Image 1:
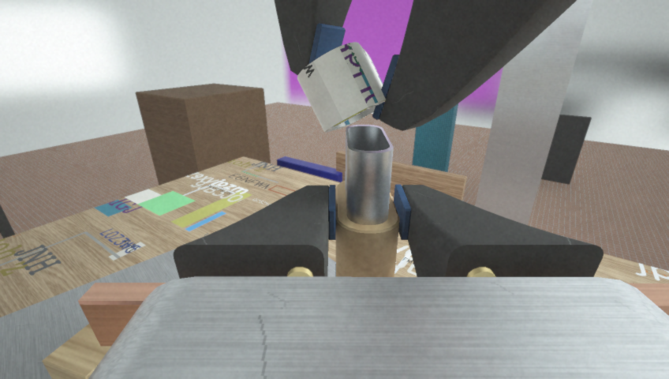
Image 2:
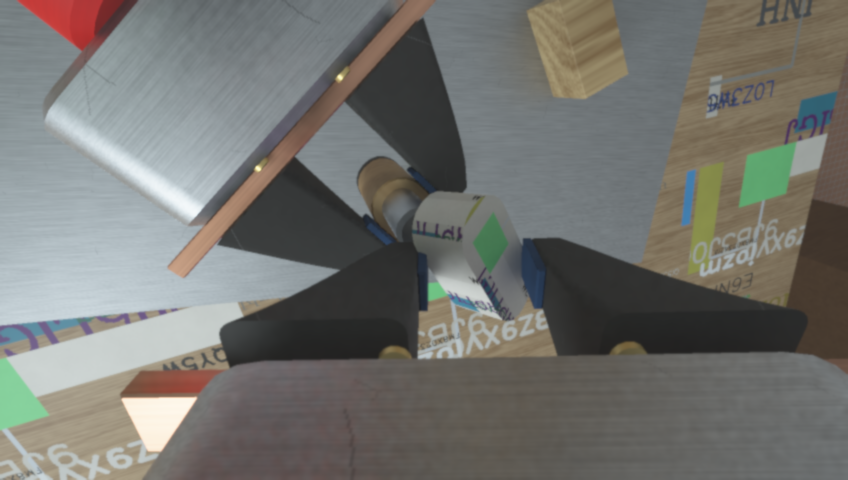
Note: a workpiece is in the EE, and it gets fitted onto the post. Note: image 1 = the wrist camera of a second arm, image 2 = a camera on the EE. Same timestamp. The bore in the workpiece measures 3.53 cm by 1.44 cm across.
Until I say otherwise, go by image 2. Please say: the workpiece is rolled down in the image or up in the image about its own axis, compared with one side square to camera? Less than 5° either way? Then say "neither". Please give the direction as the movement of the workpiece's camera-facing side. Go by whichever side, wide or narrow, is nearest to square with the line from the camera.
Up
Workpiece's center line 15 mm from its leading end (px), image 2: (495,261)
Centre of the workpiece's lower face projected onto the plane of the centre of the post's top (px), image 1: (360,137)
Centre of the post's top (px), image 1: (367,136)
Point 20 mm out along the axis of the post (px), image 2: (465,279)
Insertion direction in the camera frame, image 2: [-0.26, -0.35, 0.90]

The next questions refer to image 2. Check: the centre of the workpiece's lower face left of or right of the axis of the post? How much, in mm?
Right, 1.0 mm

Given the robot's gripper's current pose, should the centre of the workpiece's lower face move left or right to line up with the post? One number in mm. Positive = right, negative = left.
-1.0

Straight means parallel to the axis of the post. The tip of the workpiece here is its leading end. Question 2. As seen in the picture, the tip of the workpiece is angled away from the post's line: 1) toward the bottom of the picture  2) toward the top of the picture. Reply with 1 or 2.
1

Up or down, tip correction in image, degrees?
Up 7.6°
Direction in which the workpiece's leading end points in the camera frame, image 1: [0.46, 0.88, 0.11]

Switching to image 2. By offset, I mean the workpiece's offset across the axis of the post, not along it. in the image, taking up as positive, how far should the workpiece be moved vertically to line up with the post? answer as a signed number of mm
-2.2 mm
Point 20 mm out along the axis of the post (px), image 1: (369,71)

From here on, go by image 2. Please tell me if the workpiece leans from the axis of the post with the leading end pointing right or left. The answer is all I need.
Left

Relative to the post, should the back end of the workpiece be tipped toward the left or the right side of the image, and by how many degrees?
Toward the left side, 30.3 degrees
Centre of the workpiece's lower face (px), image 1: (361,116)

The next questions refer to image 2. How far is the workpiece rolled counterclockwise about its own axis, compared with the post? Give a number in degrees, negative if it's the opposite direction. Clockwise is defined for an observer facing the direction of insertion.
-10.6

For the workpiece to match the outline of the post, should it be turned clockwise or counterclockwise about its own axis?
Counterclockwise
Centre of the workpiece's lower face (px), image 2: (452,252)
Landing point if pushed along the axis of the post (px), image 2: (445,243)
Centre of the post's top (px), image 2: (441,250)
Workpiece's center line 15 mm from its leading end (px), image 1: (339,72)
